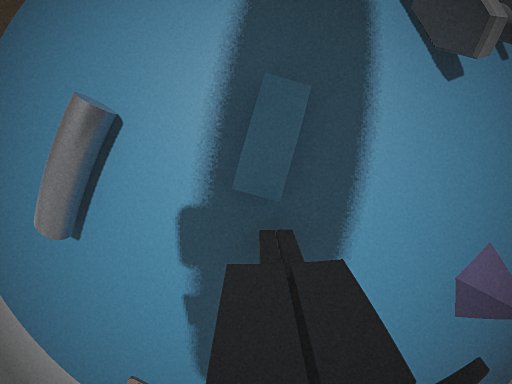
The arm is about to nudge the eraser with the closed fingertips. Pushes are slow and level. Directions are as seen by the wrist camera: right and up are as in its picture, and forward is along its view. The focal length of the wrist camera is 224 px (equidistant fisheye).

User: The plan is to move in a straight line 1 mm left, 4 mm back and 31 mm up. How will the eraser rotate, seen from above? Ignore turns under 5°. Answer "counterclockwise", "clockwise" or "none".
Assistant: none

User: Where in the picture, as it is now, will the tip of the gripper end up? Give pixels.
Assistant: [274, 187]

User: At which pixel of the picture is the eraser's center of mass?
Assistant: [271, 136]
